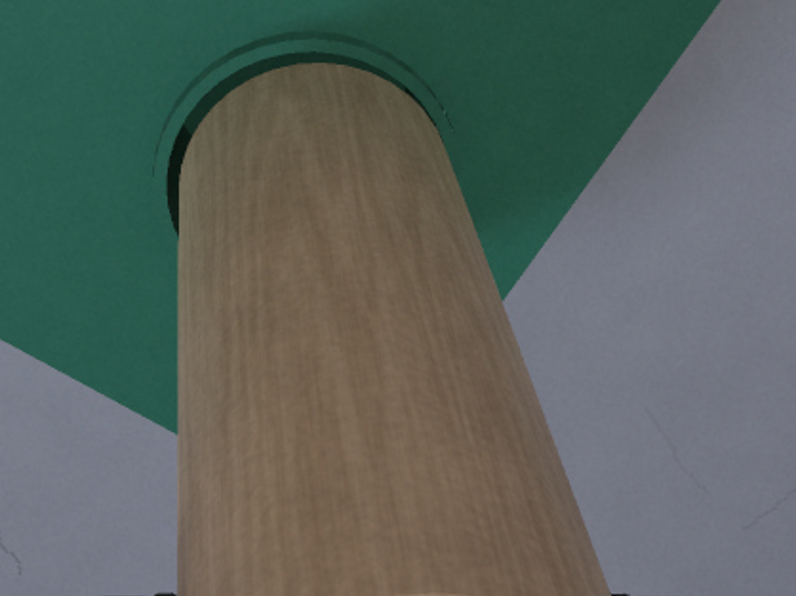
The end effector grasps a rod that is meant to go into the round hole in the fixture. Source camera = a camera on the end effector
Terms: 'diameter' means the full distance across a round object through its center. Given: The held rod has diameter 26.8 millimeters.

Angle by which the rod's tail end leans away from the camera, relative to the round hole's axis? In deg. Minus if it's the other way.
0

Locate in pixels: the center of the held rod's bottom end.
(315, 191)

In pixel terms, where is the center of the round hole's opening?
(307, 185)

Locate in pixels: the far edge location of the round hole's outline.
(329, 311)

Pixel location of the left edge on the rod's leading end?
(181, 213)

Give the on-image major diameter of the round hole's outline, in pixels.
283 px

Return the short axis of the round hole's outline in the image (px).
259 px

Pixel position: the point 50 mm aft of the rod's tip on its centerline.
(368, 492)

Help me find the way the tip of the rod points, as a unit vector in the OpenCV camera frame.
[0.00, -0.27, 0.96]

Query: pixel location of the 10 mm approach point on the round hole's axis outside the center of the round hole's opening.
(315, 229)

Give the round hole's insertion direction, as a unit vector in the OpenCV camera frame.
[0.00, -0.26, 0.97]

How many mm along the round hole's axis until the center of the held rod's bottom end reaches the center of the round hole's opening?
1.5 mm

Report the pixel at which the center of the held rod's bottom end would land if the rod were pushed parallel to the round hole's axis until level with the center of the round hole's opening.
(314, 184)

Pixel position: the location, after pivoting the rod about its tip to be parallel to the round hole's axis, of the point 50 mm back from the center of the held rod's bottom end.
(368, 487)
